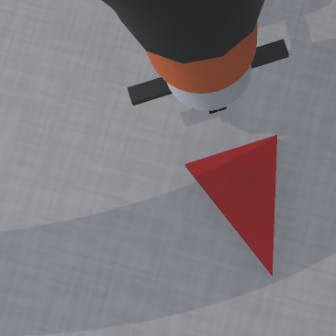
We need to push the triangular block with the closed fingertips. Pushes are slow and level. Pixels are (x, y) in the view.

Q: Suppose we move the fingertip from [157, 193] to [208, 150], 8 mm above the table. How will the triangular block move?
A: It slides, and turns clockwise by about 25° (seen from above).
